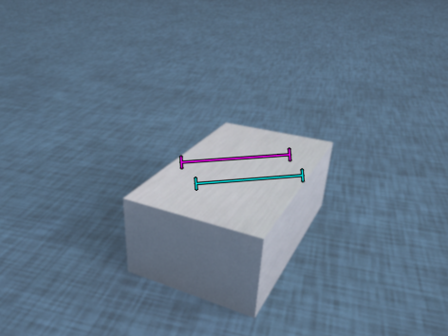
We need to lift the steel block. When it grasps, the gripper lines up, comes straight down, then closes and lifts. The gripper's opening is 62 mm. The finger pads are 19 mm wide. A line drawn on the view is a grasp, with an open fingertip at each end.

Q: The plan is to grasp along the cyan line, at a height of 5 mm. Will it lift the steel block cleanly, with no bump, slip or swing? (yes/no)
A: no
